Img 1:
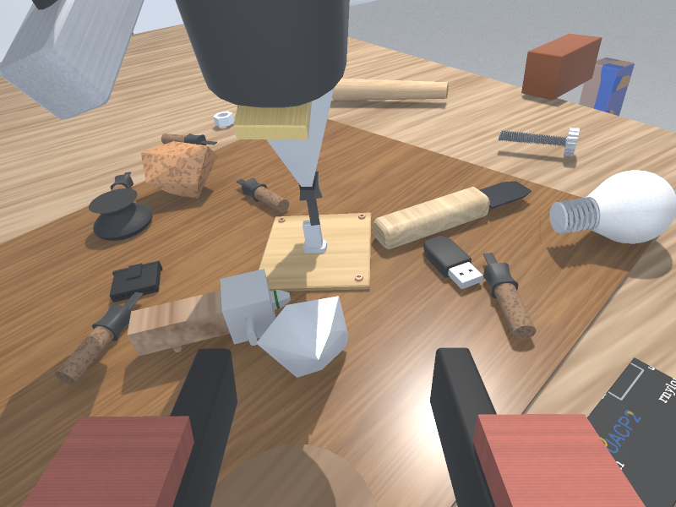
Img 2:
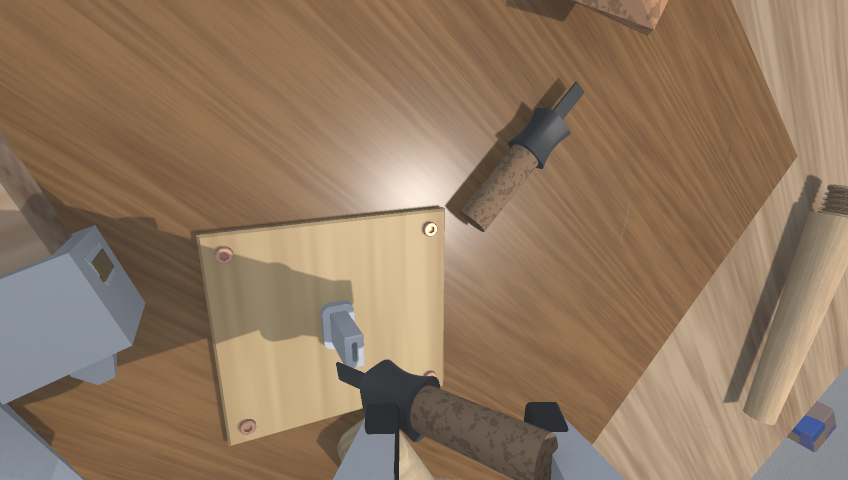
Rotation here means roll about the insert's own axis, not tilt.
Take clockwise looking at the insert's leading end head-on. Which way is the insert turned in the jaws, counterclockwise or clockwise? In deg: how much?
clockwise, 10°

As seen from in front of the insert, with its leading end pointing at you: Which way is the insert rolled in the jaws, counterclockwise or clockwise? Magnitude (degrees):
clockwise, 10°

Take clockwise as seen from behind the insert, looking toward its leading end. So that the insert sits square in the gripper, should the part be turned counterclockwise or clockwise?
clockwise

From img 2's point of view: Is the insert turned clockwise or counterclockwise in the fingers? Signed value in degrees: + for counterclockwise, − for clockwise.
10
